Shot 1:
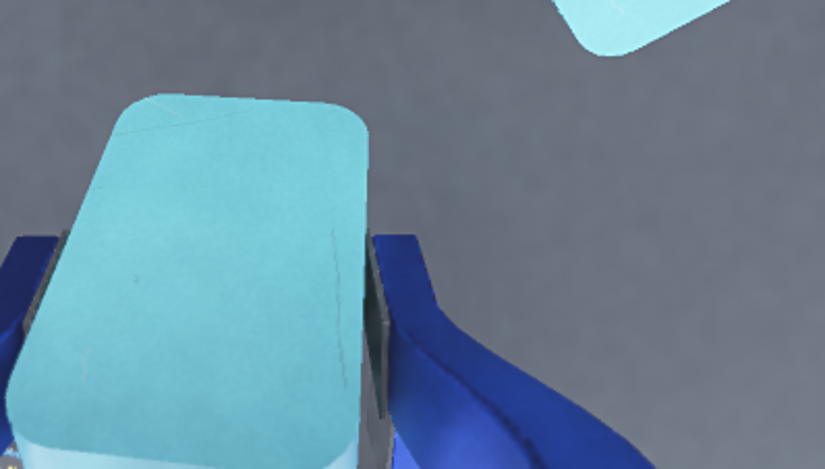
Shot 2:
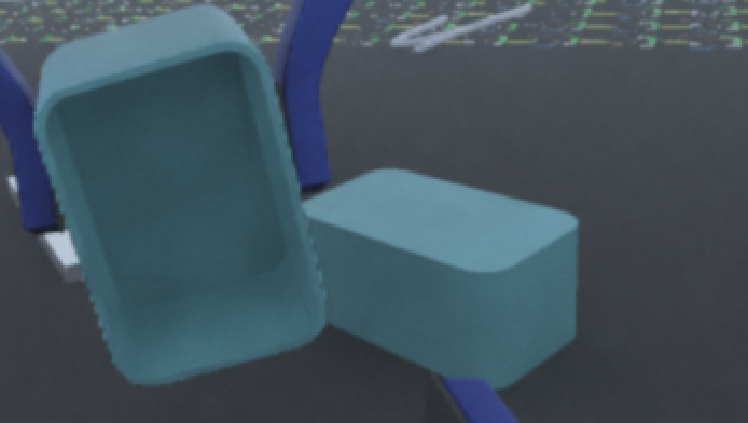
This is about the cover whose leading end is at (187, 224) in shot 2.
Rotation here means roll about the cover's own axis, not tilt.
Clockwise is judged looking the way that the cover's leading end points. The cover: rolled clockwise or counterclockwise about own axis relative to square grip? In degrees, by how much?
Clockwise, 7.1 deg

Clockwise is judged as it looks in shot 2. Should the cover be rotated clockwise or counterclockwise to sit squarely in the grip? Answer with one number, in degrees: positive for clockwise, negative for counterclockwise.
+7.1

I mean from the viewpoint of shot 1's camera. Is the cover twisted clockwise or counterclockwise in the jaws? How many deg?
Clockwise, 7.1 deg

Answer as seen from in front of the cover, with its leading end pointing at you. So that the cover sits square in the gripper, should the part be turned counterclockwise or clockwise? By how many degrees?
Clockwise, 7.1 deg
